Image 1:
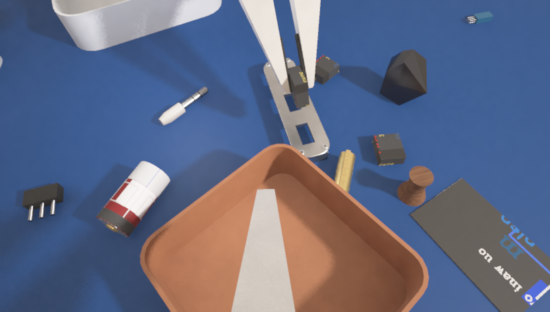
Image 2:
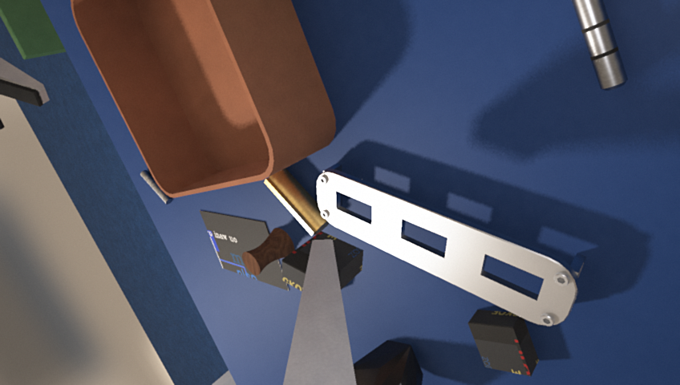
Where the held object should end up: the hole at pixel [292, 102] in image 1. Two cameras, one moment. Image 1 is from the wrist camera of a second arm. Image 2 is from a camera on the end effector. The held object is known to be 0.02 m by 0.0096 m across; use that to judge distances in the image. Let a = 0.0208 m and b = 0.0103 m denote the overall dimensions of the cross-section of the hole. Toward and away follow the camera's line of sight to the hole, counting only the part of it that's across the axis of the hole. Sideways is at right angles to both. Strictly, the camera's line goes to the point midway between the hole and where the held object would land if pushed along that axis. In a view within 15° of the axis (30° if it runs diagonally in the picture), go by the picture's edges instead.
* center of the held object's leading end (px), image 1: (299, 98)
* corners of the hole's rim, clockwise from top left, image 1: (283, 94), (294, 92), (301, 109), (290, 112)
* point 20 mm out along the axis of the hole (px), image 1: (291, 85)
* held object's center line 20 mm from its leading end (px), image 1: (297, 78)
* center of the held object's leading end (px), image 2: (341, 249)
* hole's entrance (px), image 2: (422, 238)
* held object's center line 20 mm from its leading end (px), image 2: (309, 276)
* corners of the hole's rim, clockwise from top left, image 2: (401, 218), (447, 238), (444, 258), (400, 238)
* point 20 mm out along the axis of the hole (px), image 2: (395, 264)
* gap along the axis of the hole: 26.0 mm
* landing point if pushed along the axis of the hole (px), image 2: (380, 219)
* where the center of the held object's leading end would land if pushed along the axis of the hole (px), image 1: (299, 120)

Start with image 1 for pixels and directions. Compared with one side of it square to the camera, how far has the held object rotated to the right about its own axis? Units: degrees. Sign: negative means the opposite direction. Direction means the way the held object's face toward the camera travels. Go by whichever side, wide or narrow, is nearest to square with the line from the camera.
11

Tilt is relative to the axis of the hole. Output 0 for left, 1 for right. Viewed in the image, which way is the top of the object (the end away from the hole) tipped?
0

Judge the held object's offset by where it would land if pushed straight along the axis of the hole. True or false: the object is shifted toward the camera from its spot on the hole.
True
